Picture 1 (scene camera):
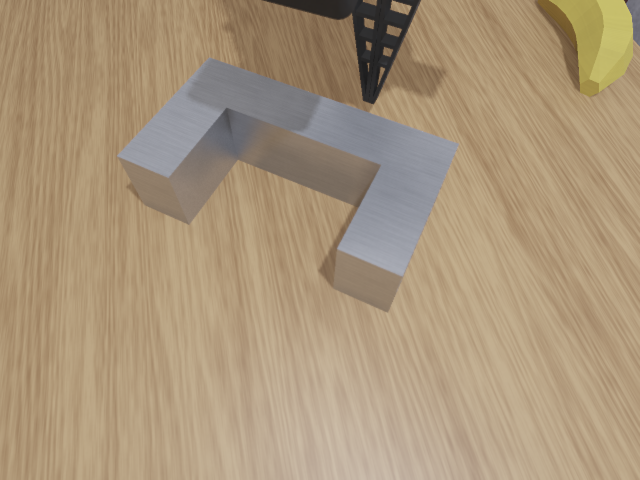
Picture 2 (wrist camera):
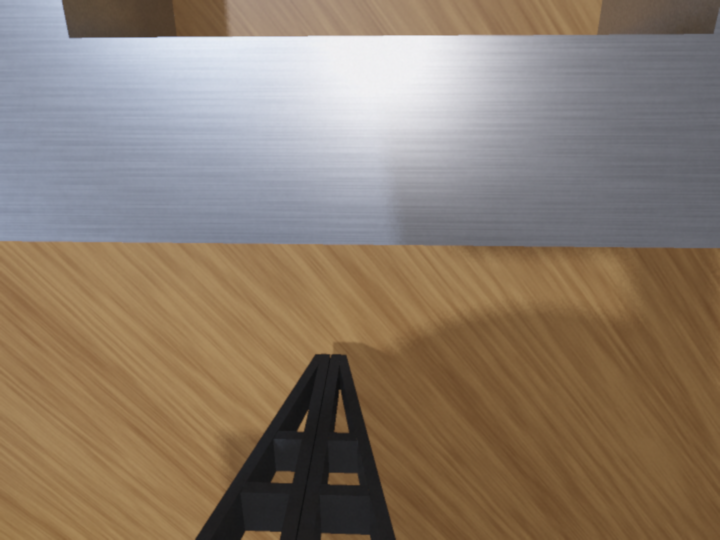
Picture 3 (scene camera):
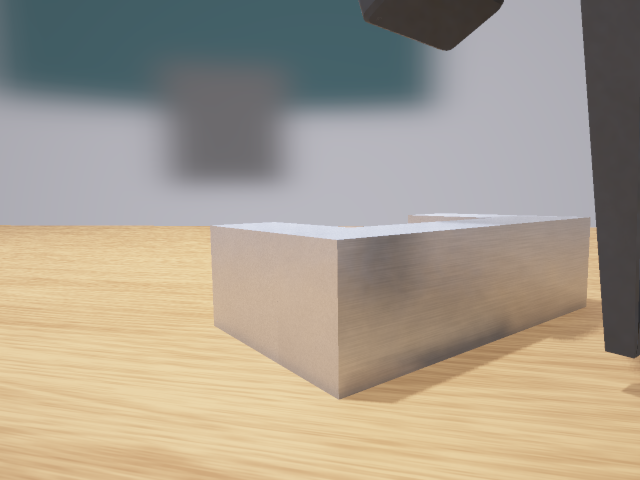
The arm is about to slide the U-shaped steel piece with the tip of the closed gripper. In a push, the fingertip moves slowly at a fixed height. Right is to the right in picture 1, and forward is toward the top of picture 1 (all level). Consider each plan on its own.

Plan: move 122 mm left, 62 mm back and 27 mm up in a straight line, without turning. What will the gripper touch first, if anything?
The U-shaped steel piece

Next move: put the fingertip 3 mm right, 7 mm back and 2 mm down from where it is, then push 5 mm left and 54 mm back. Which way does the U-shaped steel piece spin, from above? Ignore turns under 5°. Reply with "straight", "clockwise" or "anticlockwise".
clockwise

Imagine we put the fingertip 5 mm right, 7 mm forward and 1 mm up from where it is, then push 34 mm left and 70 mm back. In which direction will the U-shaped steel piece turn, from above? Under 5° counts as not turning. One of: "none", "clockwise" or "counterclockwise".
clockwise

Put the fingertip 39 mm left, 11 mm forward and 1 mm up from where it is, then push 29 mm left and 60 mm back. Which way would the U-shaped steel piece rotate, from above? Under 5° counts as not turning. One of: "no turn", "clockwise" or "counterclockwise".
counterclockwise

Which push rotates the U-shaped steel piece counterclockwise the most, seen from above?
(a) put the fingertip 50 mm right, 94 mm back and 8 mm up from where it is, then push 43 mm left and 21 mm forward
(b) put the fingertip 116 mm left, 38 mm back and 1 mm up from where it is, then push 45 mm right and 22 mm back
(b)

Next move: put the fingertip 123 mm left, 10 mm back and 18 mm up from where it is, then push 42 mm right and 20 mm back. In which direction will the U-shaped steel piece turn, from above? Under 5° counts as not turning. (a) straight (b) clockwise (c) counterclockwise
a

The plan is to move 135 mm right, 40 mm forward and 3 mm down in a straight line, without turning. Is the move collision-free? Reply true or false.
false

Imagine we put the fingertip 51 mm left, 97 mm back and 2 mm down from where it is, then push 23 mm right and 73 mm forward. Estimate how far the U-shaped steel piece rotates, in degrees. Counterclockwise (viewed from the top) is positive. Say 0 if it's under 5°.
0

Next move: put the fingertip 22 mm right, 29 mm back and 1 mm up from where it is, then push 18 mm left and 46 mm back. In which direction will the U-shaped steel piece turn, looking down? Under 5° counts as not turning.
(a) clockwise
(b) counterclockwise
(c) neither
a

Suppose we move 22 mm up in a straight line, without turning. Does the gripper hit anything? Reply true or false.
false

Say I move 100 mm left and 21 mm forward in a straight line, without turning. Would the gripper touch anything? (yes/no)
no
